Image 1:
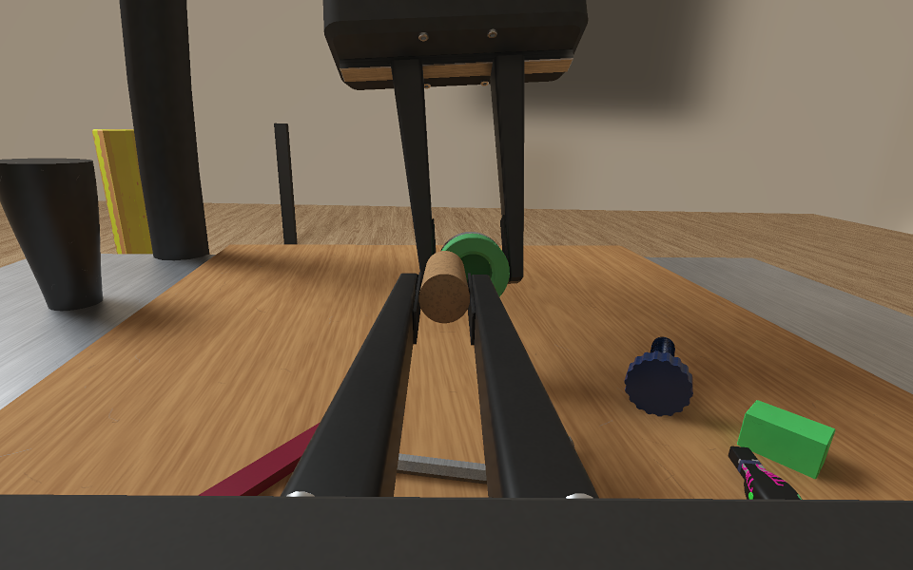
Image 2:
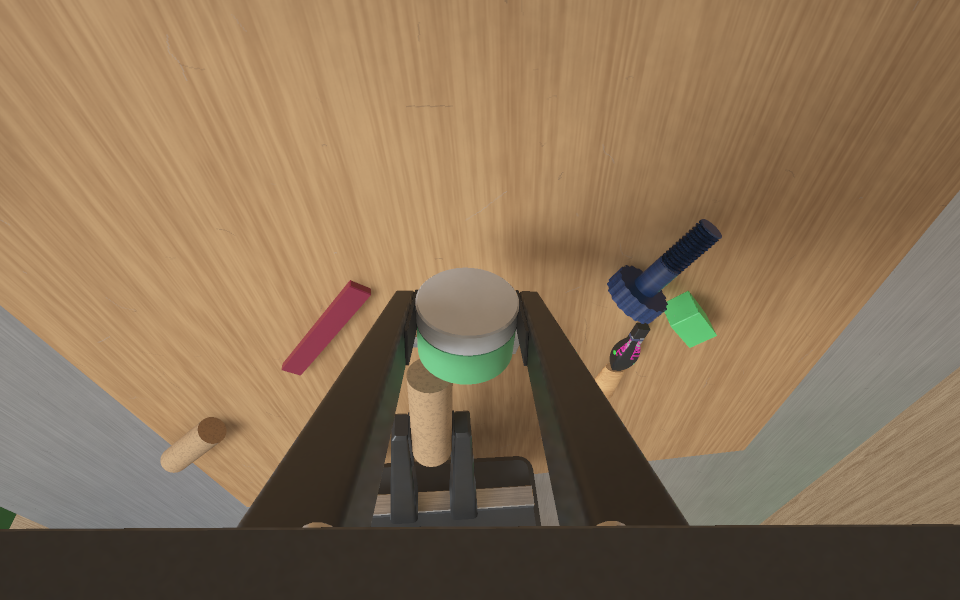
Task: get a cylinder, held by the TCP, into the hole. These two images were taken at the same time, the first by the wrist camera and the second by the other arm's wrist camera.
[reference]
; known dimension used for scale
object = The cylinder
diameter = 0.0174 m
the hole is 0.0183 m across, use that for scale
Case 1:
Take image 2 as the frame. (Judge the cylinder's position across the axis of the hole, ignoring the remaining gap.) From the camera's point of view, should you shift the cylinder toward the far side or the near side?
The far side
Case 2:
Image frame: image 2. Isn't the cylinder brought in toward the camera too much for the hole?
Yes
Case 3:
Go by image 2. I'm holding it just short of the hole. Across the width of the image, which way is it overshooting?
To the left.
